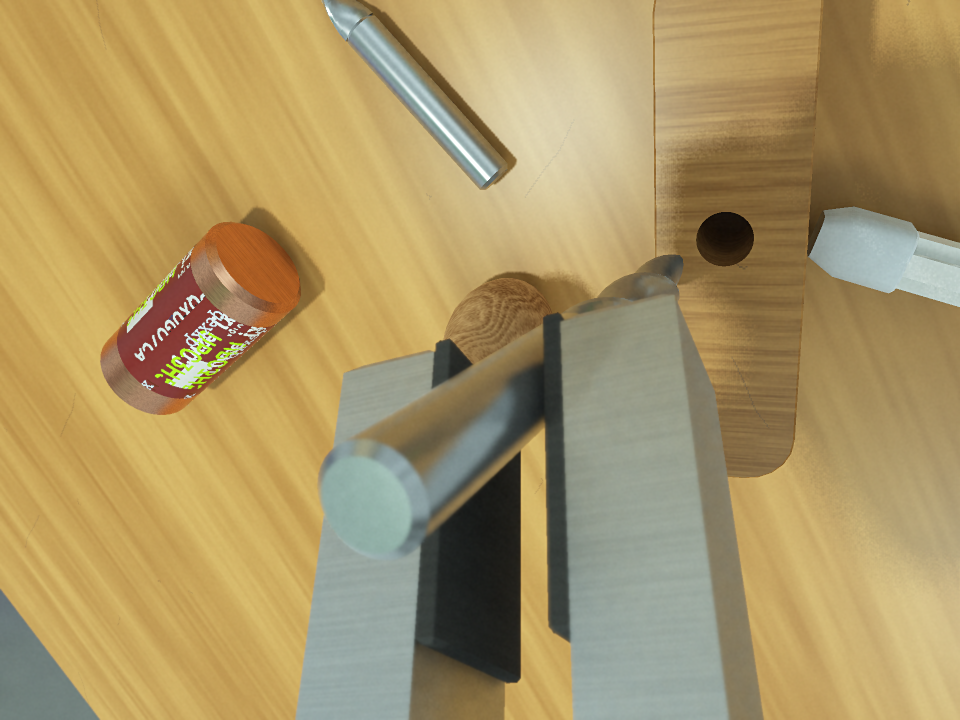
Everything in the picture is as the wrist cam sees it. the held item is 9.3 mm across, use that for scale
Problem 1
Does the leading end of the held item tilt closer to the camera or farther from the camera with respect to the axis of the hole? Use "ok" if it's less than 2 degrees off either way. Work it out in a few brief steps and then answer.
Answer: Leading end at [668, 277]
50 mm back along its center line: [595, 331]
If it were straight, that would be at [629, 382]
The difference has a component of 38.1 px closer to the camera
At about 6.71 px/mm, that's 38.1 / 6.71 = 5.7 mm
Its rear end leans asin(5.7 / 50) = 7° that way, so its leading end points farther from the camera
Final answer: farther
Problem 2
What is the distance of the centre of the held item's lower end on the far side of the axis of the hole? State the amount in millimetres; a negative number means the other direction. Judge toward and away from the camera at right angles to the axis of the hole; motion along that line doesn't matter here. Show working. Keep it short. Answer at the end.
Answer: Leading end at [668, 277], hole at [724, 239]
Gap along the axis ≈ 6.8 mm
Pushed straight in, it lands at [672, 267]
Its miss has a component of 38.9 px farther from the camera
Scale that way ≈ 5.02 px/mm
Offset = 38.9 / 5.02 = 7.7 mm
Final answer: 7.7
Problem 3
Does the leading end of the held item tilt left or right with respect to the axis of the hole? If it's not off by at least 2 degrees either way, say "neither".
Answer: right
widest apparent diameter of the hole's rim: 58 px
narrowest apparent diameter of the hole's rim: 54 px
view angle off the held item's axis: 14 degrees
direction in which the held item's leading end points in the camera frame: [0.40, -0.25, 0.88]
